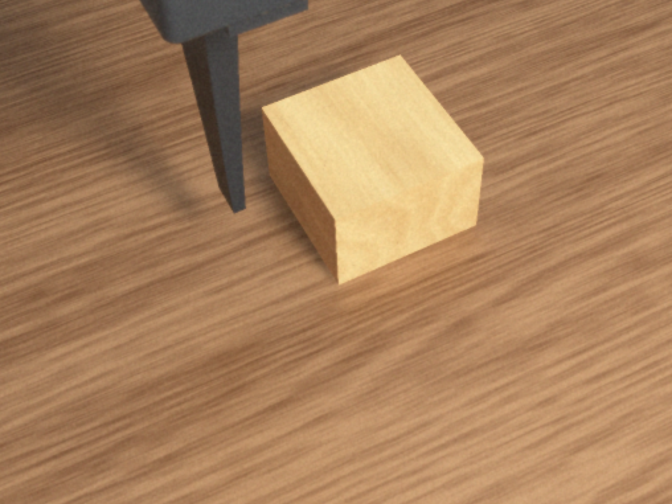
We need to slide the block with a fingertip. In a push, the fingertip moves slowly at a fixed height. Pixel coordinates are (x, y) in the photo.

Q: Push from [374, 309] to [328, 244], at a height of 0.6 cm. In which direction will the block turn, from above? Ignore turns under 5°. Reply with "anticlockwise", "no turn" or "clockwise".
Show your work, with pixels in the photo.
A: In the photo, it goes mostly up.
The center of mass is at [370, 167]. Projected to the push's height, it's at [370, 189].
The push's line passes left of the center of mass.
Pushing up, left of the center of mass, turns it clockwise.
Answer: clockwise
